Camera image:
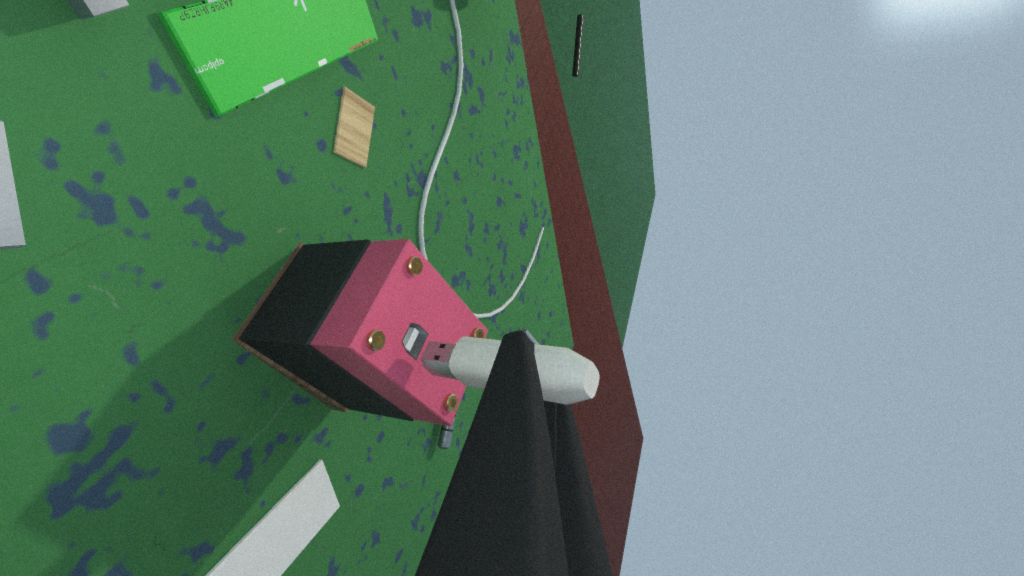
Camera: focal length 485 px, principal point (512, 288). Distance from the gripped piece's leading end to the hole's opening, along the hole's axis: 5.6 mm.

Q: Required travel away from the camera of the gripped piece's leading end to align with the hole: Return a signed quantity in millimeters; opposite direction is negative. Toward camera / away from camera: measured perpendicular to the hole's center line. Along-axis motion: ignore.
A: -1
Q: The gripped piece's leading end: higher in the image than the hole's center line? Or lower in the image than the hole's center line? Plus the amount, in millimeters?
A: 4 mm lower
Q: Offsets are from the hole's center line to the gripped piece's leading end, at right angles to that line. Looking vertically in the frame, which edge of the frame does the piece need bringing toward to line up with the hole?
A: The top edge
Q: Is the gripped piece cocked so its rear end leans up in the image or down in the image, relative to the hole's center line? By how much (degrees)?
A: 2° down
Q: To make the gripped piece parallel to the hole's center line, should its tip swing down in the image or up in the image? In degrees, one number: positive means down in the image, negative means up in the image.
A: 2
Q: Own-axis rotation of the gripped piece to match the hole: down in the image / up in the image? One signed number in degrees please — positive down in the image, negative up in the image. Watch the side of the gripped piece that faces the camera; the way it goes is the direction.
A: 0
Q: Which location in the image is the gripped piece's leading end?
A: (431, 356)
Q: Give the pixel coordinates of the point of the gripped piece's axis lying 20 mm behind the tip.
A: (489, 364)
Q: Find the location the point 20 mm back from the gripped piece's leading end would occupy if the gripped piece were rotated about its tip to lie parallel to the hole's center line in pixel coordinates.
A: (490, 361)
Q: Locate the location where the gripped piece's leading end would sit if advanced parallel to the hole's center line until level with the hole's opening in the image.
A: (416, 354)
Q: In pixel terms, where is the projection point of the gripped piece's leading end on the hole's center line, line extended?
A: (429, 340)
